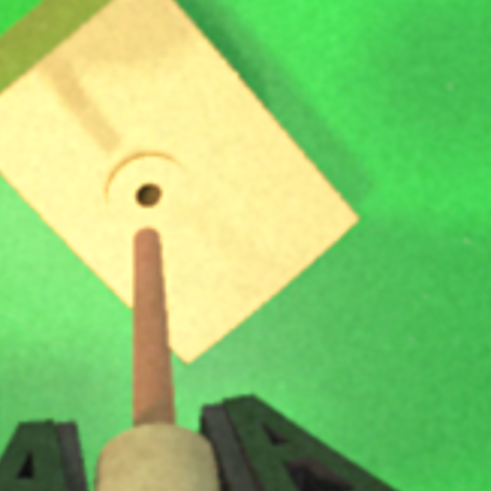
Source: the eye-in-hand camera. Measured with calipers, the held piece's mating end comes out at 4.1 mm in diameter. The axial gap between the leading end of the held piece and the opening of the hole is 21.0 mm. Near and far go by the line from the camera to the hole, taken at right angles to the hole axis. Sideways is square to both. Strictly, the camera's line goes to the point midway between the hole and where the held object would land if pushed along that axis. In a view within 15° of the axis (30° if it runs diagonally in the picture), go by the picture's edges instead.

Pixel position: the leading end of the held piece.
[146, 238]
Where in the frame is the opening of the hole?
[148, 195]
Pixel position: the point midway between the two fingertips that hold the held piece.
[136, 439]
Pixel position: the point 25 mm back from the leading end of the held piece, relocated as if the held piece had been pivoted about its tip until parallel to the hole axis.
[188, 314]
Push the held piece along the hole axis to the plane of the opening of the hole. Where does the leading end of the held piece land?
[121, 192]
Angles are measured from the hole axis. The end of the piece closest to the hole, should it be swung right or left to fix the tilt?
It should be swung left.
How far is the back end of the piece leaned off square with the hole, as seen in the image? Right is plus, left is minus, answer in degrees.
-9.2°
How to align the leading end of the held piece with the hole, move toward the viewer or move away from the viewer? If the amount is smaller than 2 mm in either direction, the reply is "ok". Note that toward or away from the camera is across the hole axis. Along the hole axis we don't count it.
Away
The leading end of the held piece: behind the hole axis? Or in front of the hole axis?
In front
